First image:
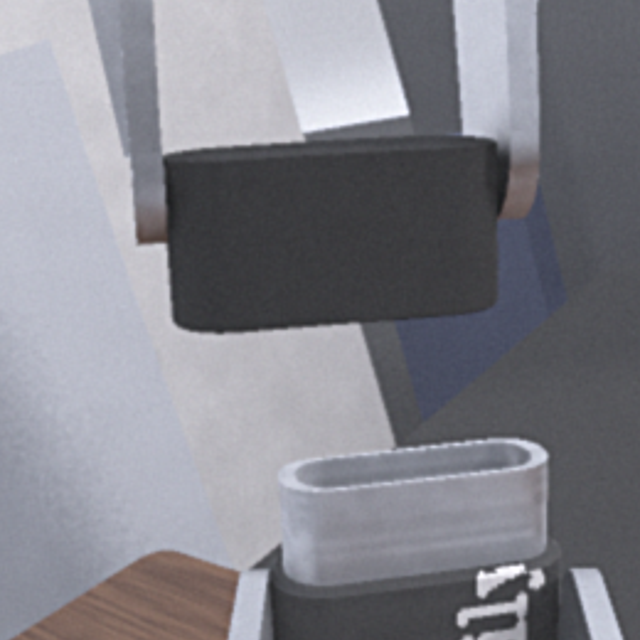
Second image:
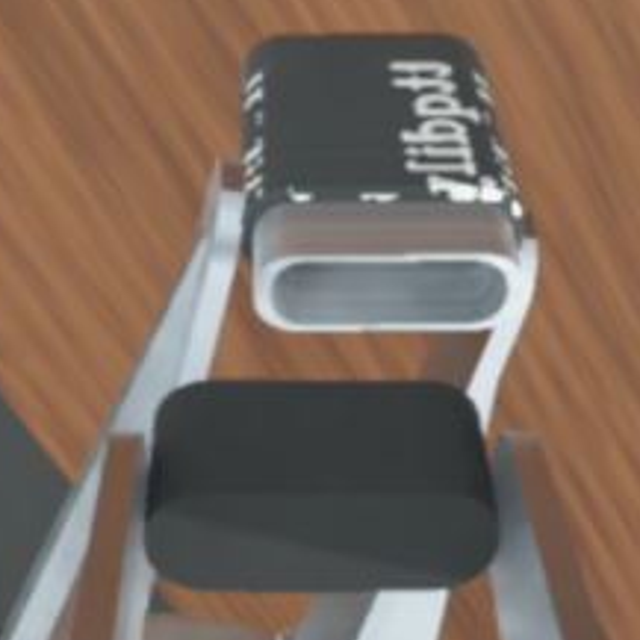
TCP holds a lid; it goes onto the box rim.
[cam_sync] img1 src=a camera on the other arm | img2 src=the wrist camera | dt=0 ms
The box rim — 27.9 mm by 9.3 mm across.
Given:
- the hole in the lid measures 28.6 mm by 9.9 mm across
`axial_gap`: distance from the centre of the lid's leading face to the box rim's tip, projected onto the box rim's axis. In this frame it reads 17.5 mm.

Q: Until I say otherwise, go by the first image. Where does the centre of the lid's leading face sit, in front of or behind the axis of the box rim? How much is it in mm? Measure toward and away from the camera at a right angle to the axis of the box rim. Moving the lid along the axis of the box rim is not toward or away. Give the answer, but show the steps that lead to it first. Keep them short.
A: The first image: leading end at (336, 309), box rim at (414, 464)
The second image: leading end at (317, 427), box rim at (389, 293)
Let g be the gap along the axis, d the offset away from the first image's camera, and s the offset to the right in the first image
s ≈ -7.2 mm
In the first image it looks 14.6 mm out along the axis: 0.93 g + 0.36 d + 0.01 s = 14.6
In the second image it looks 11.7 mm out along the axis: 0.59 g - 0.76 d + 0.28 s = 11.7
Solving: g = 17.5 mm, d = -4.5 mm
Final answer: 4.5 mm in front
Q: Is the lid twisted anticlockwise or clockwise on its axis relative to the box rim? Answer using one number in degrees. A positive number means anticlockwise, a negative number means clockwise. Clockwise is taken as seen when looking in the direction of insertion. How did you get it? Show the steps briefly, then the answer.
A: Across its leading end, its midline runs from (172, 323) to (493, 297)
Matched to the box rim, that would run from (173, 323) to (492, 297)
So it's rolled about 1° clockwise
Final answer: -1
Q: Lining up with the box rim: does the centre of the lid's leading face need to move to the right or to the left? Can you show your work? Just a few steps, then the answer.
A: Leading end at (336, 309), box rim at (414, 464)
Gap along the axis ≈ 17.5 mm
Pushed straight on, it lands at (343, 482)
Its miss has a component of 71.7 px to the left
Scale that way ≈ 10.02 px/mm
Offset = 71.7 / 10.02 = 7.2 mm
Final answer: Right
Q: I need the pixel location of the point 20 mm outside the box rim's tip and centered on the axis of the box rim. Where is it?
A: (410, 270)
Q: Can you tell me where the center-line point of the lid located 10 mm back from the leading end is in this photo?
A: (332, 204)
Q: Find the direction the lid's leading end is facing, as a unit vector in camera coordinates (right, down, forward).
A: [0.03, 0.95, 0.31]
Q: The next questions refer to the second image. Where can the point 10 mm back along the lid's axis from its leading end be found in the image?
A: (320, 501)
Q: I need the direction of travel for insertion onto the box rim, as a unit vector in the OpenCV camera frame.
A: [0.01, -0.56, 0.83]
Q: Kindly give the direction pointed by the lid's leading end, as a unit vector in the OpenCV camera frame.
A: [0.01, -0.56, 0.83]
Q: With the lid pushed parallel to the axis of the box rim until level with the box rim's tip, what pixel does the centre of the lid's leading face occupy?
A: (312, 316)
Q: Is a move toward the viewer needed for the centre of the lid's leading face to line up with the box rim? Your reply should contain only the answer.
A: Yes
